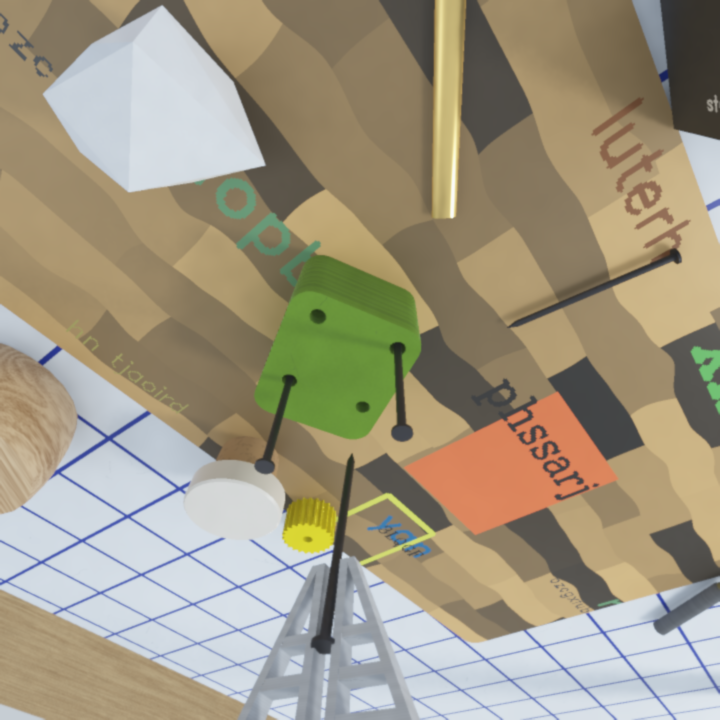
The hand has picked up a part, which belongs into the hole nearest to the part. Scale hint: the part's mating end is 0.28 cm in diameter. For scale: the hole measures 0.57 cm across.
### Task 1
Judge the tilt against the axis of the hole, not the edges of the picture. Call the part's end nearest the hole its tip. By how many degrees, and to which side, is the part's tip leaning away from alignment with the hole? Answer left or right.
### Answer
3 degrees, right
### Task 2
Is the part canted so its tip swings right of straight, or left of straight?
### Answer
Right
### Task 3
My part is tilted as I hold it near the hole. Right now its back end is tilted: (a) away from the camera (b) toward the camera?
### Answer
b
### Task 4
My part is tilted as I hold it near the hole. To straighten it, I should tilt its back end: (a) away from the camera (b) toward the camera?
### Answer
a
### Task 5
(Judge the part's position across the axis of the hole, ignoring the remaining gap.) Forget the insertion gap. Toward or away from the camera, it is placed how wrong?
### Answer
Too far away from the camera
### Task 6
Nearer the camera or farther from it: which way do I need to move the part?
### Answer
Nearer the camera.
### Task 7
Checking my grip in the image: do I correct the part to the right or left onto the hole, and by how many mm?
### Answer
Right, 2.7 mm
